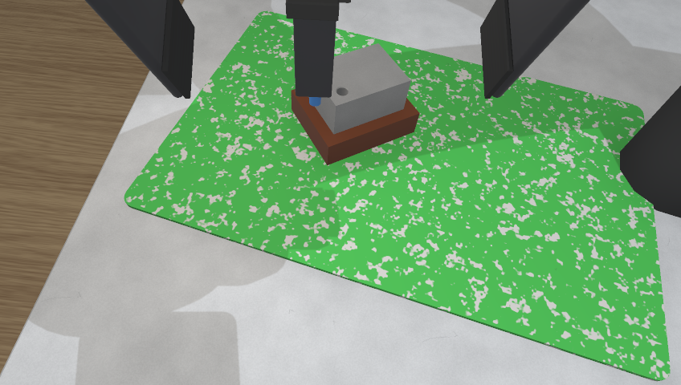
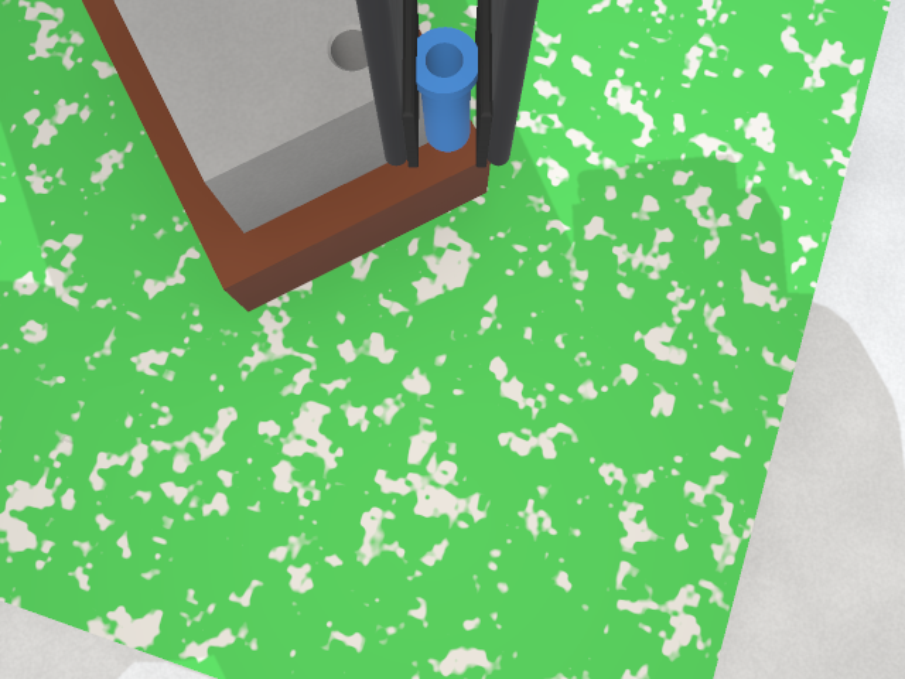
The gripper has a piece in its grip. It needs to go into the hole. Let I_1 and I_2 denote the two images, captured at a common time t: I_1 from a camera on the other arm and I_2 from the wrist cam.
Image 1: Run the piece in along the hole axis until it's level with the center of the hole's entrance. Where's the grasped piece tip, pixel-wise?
(314,108)
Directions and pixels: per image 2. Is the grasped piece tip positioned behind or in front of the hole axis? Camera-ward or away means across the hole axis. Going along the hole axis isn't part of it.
in front
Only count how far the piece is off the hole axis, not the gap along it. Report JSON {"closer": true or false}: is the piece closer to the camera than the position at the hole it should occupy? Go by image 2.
{"closer": true}
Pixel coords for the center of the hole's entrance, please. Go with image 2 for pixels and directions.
(352,47)
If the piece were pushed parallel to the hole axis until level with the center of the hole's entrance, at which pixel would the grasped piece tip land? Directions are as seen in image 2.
(447,144)
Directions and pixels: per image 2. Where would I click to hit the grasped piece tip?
(447,130)
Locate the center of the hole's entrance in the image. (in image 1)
(342,91)
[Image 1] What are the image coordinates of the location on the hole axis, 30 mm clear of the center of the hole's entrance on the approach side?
(346,51)
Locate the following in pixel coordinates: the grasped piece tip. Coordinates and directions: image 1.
(315,102)
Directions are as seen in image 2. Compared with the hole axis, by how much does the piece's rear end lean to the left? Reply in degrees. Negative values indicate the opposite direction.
1
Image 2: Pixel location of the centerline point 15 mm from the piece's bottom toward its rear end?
(445,82)
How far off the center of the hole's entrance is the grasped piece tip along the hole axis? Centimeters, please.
0.48 cm
